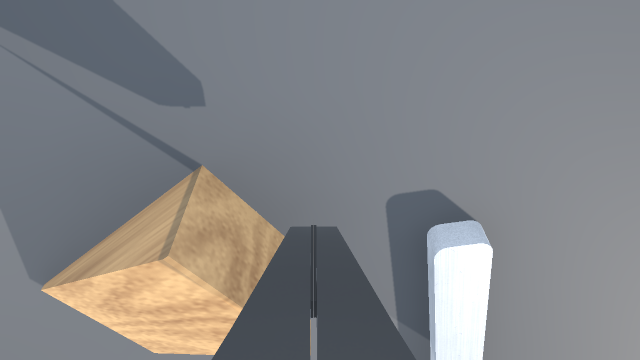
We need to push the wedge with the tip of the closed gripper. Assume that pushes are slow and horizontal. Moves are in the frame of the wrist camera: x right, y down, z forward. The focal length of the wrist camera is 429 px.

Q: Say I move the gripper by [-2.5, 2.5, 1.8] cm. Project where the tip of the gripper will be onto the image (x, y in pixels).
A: [238, 303]

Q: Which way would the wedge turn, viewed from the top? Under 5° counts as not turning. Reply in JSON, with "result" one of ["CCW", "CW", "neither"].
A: {"result": "CW"}

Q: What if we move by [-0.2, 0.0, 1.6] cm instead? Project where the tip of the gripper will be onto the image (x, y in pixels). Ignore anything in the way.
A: [308, 227]

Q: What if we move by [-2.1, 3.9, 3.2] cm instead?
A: [258, 329]

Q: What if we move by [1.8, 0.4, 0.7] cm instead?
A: [371, 244]
